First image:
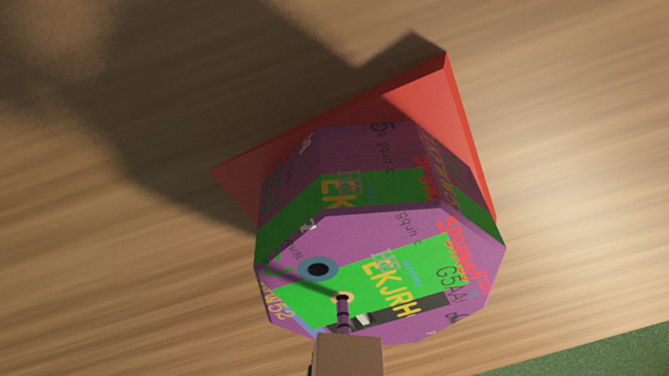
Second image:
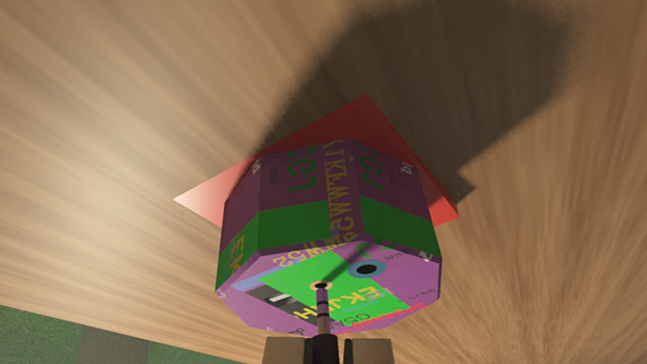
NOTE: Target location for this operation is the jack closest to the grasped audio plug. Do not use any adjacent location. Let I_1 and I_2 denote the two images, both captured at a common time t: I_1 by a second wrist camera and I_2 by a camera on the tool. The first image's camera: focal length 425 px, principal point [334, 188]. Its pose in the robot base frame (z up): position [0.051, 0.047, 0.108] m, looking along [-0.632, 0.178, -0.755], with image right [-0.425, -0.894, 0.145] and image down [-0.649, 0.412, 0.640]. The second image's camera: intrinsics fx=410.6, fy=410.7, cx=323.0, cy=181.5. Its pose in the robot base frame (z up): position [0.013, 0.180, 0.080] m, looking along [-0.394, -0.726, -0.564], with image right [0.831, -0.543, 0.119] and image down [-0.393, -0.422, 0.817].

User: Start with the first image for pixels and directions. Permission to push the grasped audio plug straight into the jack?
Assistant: Yes. It's lined up and straight, so slide it straight in.
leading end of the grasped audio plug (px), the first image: [342, 301]
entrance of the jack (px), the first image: [342, 297]
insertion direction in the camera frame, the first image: [-0.06, -0.68, 0.73]
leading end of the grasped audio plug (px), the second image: [321, 289]
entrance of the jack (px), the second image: [321, 285]
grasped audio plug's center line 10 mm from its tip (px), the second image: [323, 323]
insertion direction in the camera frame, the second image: [-0.07, -0.77, 0.63]
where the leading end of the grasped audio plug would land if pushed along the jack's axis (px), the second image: [321, 285]
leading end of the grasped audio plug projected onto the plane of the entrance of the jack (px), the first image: [341, 297]
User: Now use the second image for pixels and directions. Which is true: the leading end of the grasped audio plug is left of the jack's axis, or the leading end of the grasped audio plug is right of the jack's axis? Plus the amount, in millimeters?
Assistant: 0.1 mm right
